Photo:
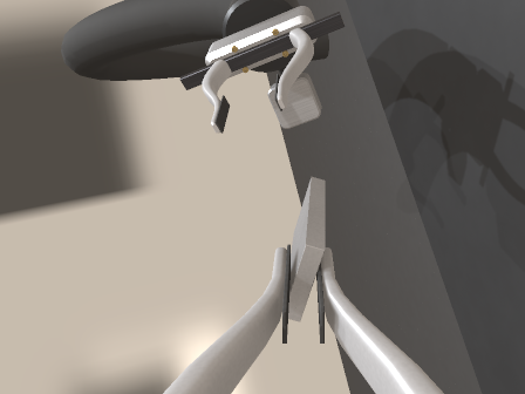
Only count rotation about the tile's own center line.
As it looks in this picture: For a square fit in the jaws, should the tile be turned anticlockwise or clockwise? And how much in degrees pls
anticlockwise, 16°
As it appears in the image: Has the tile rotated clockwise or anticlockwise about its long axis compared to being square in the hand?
clockwise
